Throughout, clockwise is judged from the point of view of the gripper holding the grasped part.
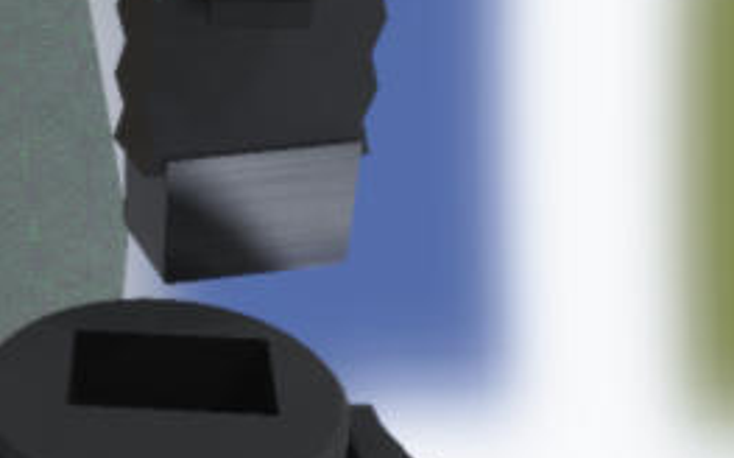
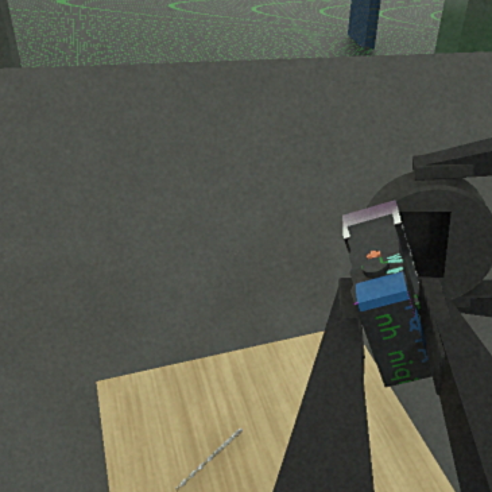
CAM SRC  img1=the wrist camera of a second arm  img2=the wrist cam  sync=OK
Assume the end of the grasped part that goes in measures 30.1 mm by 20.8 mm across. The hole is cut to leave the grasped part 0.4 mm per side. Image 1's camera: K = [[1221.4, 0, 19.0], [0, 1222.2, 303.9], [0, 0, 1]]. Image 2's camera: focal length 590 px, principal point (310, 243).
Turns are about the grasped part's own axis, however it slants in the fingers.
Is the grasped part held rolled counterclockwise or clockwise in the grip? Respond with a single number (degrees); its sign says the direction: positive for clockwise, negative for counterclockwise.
-18
